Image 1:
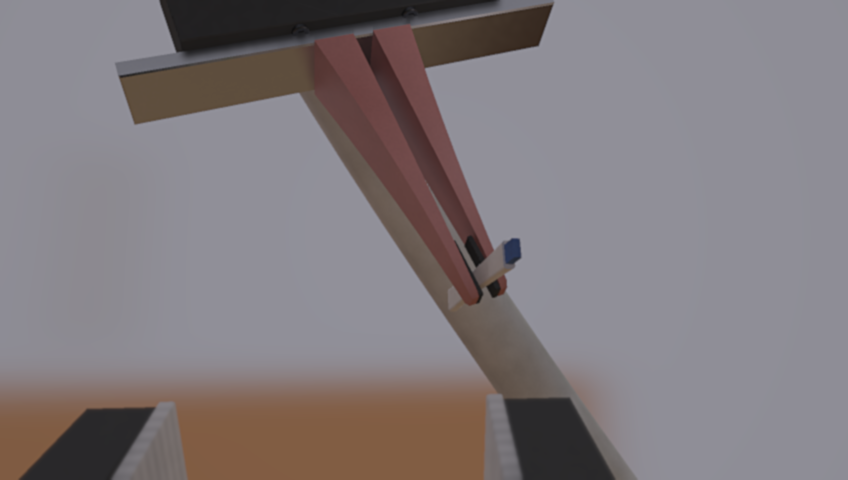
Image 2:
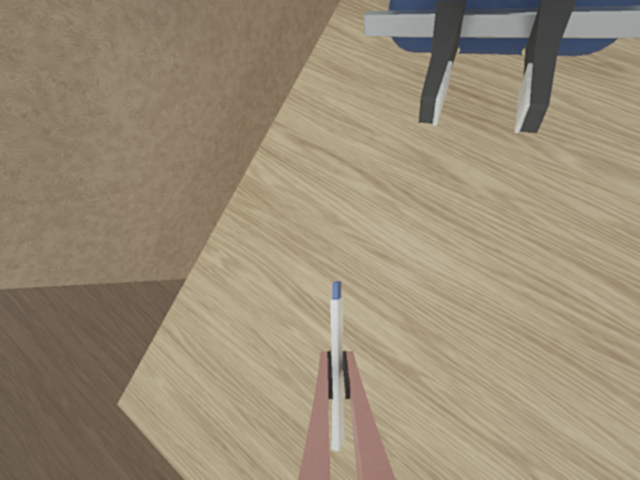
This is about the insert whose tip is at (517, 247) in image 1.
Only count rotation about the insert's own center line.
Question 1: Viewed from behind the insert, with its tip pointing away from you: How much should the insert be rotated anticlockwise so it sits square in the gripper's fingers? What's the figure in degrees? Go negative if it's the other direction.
-18
